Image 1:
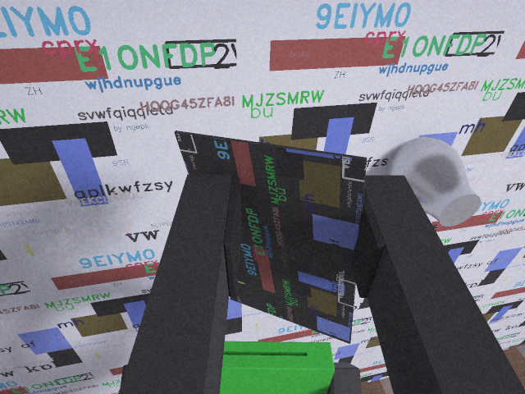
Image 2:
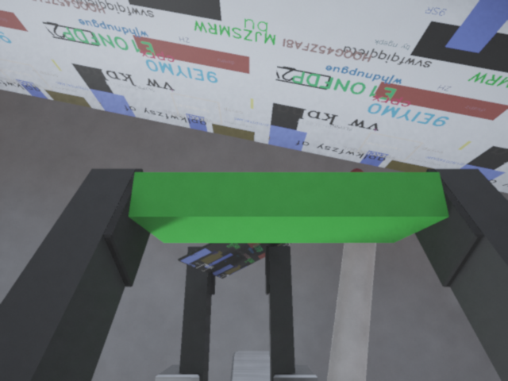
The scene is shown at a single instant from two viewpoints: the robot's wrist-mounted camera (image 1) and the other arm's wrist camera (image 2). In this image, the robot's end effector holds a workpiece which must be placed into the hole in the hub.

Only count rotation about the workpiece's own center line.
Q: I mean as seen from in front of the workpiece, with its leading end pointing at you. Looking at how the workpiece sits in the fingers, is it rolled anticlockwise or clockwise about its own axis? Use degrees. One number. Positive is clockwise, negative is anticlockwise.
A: -25
